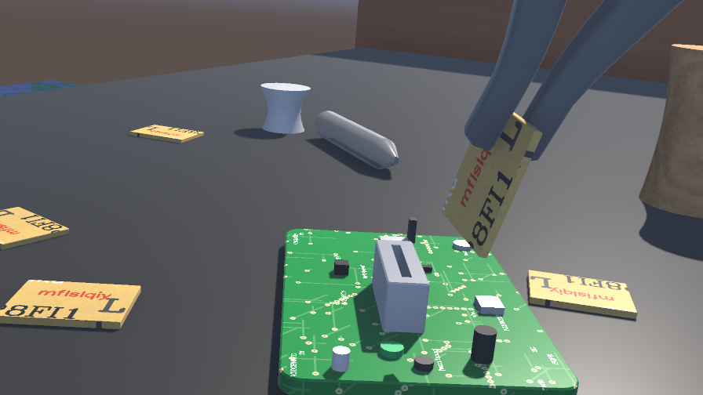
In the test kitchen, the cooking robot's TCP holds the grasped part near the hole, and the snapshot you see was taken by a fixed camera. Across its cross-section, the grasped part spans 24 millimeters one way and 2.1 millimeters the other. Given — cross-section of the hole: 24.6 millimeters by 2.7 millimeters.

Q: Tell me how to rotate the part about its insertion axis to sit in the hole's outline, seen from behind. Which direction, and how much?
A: Clockwise, 13 degrees
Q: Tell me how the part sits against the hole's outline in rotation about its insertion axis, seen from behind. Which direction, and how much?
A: Counterclockwise, 13 degrees
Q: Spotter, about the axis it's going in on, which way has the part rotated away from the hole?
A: Counterclockwise
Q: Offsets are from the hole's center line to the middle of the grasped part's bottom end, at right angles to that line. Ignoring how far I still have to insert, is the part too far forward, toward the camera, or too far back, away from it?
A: It's too far forward.
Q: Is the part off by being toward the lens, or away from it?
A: Toward the lens, 19 mm.
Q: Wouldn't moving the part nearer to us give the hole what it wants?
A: No
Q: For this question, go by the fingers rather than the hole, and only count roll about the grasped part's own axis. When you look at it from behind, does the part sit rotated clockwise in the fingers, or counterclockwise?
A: counterclockwise
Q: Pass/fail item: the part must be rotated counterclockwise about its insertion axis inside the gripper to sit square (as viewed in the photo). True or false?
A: False
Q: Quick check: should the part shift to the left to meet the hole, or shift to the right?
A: It should shift to the left.
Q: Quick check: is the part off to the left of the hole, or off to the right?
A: It's off to the right.
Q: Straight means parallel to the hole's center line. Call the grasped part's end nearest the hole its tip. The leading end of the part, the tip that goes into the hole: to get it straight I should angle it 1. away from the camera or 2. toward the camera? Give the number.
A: 2
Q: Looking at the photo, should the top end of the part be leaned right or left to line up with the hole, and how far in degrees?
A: Left, 15°
